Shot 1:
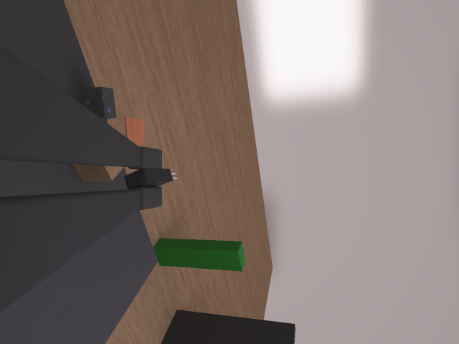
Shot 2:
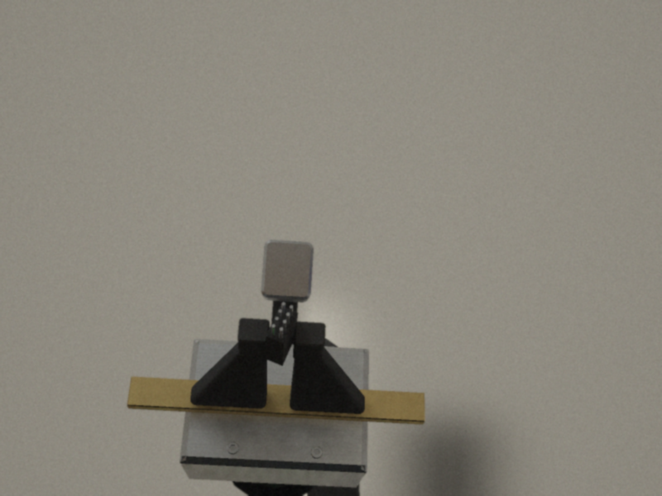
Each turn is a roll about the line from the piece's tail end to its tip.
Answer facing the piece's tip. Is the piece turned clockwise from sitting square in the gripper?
yes

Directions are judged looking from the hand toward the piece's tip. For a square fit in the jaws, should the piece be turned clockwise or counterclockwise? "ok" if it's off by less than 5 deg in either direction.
clockwise
